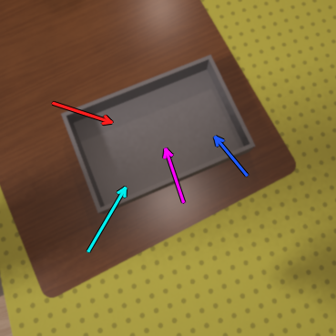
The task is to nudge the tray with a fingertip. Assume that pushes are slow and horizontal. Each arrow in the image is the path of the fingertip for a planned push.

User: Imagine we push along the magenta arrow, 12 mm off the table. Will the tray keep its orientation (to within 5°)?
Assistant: Yes
